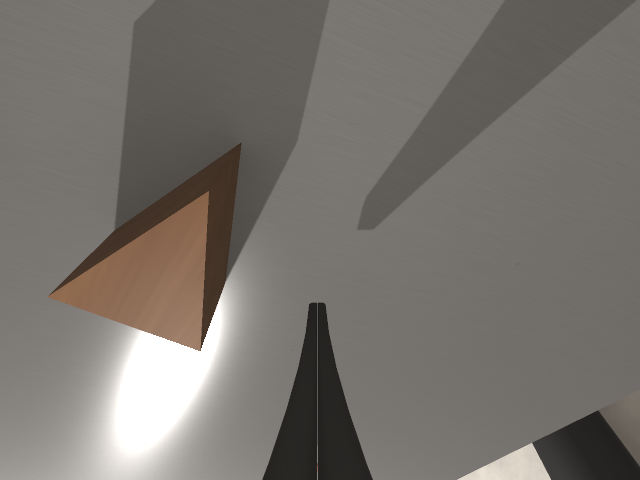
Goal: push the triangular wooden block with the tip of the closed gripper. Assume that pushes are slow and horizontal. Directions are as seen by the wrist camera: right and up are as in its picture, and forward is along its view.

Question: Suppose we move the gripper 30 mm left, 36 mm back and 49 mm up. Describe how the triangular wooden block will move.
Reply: It slides, and turns counterclockwise by about 10° (seen from above).

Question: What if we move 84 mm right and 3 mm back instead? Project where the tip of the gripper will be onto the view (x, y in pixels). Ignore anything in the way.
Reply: (526, 310)
